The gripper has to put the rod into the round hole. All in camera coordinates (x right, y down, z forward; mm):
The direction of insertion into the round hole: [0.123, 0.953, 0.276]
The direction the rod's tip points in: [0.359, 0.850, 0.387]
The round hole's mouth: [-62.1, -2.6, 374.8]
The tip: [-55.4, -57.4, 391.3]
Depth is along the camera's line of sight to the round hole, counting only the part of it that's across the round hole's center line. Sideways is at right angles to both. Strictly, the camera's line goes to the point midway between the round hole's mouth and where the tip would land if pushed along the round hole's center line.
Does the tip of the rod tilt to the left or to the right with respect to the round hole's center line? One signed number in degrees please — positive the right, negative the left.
15
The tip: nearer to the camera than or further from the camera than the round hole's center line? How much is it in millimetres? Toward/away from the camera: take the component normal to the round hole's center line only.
28.4 mm further
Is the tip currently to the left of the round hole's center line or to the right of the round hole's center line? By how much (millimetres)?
17.9 mm right
